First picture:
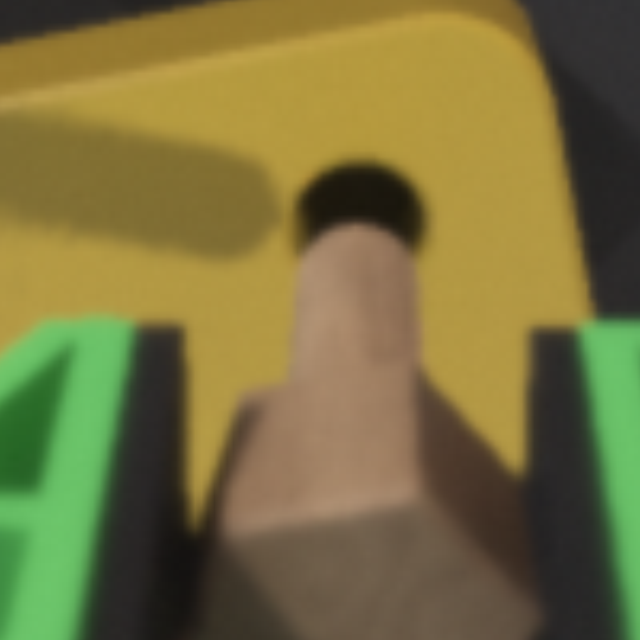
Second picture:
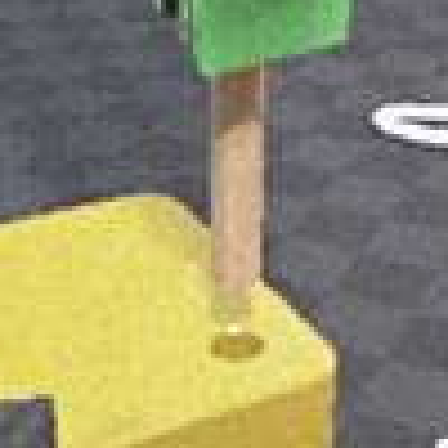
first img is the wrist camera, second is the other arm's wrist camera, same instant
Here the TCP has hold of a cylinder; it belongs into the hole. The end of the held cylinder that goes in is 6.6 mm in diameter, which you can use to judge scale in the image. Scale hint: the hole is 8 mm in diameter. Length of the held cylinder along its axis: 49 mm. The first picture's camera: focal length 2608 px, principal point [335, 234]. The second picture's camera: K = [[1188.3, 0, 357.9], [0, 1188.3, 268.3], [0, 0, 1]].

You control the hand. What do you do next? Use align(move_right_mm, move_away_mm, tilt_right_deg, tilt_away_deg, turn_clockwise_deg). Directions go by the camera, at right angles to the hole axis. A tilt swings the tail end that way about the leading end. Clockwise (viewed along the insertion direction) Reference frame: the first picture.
align(0.0, 0.0, 0, 0, 0)
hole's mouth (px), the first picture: [358, 231]
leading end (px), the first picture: [357, 283]
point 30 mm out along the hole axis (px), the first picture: [355, 400]
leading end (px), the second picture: [235, 279]
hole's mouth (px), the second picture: [235, 343]
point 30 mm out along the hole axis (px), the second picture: [235, 151]
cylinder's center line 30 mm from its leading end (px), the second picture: [237, 73]
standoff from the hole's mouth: 10.7 mm
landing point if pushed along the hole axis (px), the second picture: [235, 343]
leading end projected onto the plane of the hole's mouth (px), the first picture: [358, 231]
